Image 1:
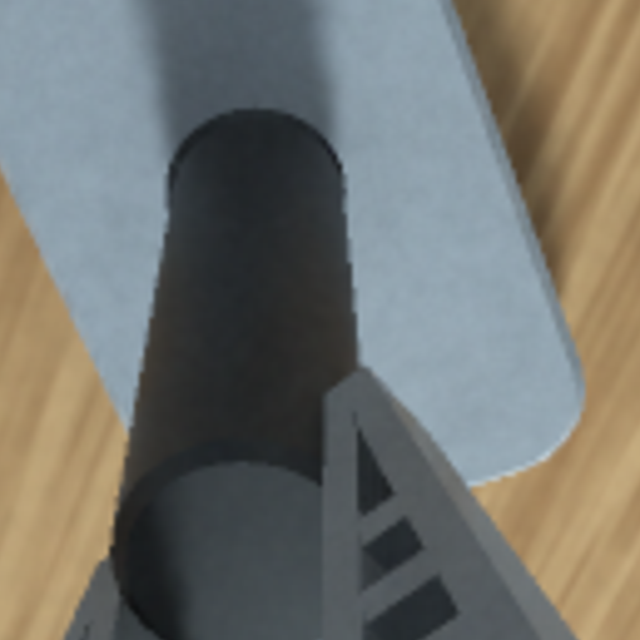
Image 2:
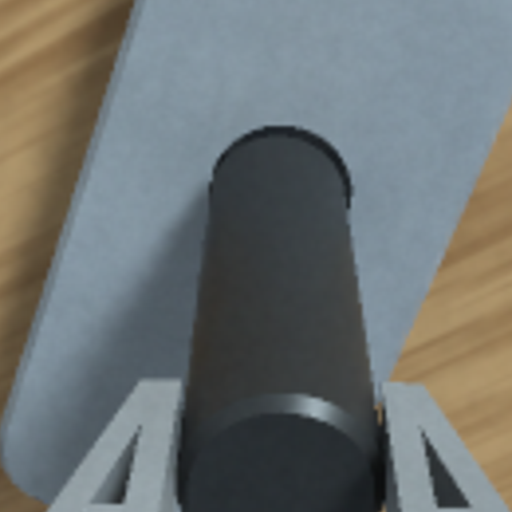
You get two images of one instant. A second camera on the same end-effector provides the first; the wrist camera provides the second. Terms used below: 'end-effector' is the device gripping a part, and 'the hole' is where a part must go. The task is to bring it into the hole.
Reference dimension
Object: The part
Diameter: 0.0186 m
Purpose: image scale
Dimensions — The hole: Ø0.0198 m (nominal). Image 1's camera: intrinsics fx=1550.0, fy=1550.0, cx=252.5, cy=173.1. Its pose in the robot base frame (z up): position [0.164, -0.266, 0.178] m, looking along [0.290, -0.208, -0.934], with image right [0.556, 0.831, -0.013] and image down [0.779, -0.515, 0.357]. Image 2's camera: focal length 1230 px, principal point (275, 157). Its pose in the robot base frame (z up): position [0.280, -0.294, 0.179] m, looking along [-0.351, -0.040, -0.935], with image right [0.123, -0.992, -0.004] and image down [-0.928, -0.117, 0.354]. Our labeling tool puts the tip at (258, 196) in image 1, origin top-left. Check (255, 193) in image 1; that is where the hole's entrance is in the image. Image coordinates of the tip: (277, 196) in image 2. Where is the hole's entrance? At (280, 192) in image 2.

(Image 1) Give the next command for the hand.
It's lined up and straight, so guide it straight in.
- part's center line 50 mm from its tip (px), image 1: (249, 436)
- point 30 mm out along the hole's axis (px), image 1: (252, 315)
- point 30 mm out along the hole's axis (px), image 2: (280, 291)
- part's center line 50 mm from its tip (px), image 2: (279, 389)
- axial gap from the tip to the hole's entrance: 1 mm
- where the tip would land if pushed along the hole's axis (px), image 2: (277, 192)
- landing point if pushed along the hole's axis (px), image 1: (258, 191)
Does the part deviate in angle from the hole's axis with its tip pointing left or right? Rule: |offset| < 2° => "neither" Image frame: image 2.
neither
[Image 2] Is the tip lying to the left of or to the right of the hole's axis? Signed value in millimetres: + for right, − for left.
0
